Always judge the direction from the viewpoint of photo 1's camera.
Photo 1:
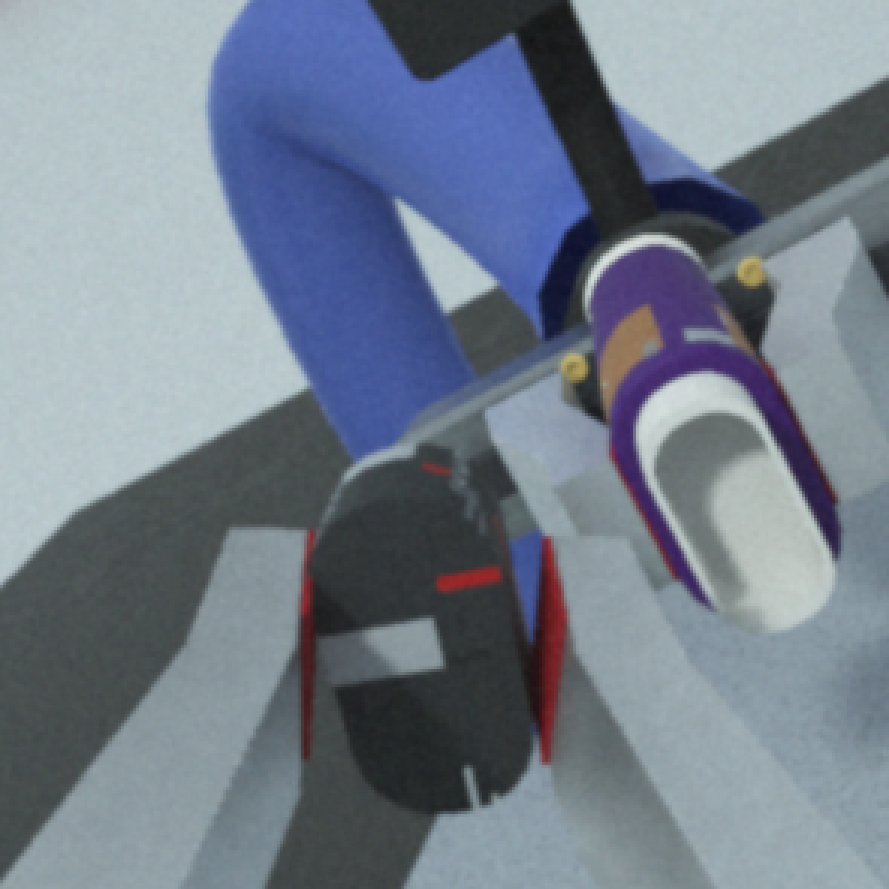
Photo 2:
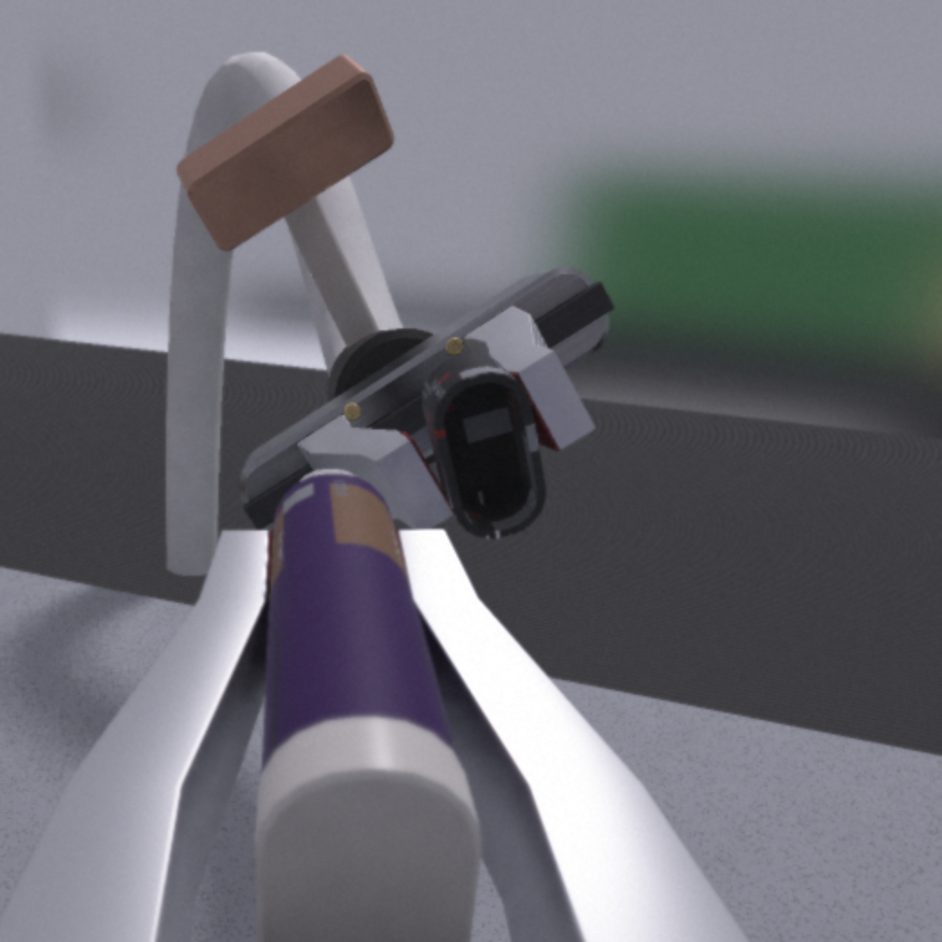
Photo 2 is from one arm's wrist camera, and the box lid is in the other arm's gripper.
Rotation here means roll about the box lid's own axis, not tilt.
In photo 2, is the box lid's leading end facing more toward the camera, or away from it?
Toward
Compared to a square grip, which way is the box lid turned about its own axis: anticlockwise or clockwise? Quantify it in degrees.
Anticlockwise, 15 degrees
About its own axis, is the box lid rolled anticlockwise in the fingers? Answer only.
Yes
